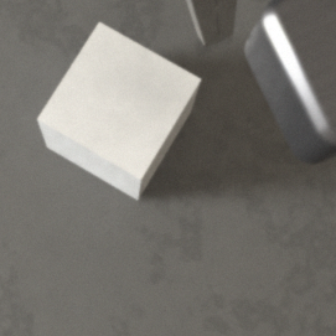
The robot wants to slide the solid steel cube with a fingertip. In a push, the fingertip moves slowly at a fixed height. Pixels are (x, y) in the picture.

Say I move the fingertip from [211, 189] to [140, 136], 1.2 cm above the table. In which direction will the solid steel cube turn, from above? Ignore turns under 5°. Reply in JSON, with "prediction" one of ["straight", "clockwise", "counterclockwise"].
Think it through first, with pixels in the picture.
In the picture, it goes mostly left.
The center of mass is at [119, 115]. Projected to the push's height, it's at [119, 122].
The push's line passes through the center of mass.
Pushing left, through the center of mass, slides it with almost no turn.
Answer: {"prediction": "straight"}
